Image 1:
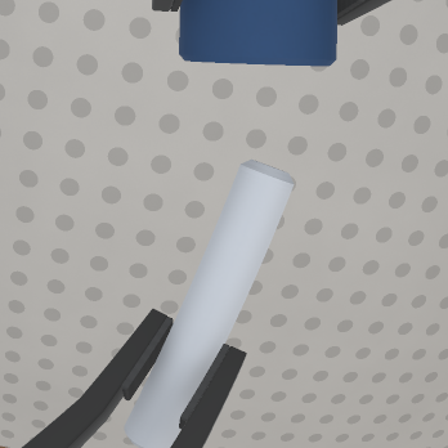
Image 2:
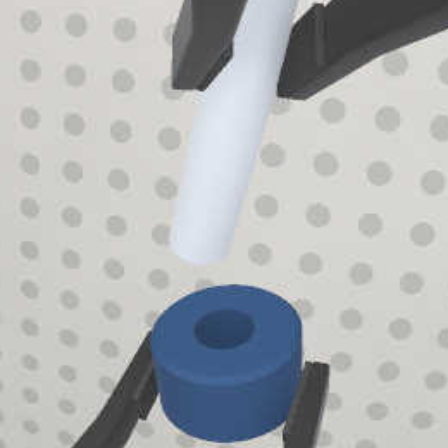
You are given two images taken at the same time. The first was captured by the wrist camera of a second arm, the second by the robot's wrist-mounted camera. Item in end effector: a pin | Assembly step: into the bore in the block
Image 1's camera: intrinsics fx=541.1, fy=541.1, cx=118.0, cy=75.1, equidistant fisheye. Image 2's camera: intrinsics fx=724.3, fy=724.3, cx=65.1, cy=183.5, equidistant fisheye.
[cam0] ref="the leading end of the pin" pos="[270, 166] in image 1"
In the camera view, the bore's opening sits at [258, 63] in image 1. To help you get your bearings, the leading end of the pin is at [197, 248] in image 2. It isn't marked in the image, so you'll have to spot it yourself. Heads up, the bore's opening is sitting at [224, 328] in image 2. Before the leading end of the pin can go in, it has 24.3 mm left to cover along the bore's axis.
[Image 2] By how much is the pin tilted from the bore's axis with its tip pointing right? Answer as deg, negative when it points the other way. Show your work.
Tip at [197, 248]
50 mm back along its center line: [245, 56]
If it were straight, that would be at [166, 34]
The difference has a component of 72.7 px right
At about 5.28 px/mm, that's 72.7 / 5.28 = 13.8 mm
Its rear end leans asin(13.8 / 50) = 16° that way, so its tip points left
Answer: -16

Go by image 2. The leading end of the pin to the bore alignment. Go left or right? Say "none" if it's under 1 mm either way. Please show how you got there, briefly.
Tip at [197, 248], bore at [224, 328]
Gap along the axis ≈ 24.3 mm
Pushed straight in, it lands at [207, 331]
Its miss has a component of 16.9 px left
Scale that way ≈ 4.1 px/mm
Offset = 16.9 / 4.1 = 4.1 mm
Answer: right

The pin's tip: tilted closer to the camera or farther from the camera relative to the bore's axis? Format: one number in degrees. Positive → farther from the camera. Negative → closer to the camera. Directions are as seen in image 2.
+13

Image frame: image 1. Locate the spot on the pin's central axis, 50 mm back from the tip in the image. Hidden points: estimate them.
[191, 350]

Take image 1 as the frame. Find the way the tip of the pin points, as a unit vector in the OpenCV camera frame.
[0.36, -0.93, 0.04]

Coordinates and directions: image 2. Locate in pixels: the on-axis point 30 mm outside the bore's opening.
[213, 224]

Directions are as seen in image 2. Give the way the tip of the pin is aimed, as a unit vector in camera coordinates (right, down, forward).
[-0.06, 0.75, 0.65]

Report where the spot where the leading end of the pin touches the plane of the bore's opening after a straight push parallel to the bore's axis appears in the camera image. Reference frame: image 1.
[275, 63]
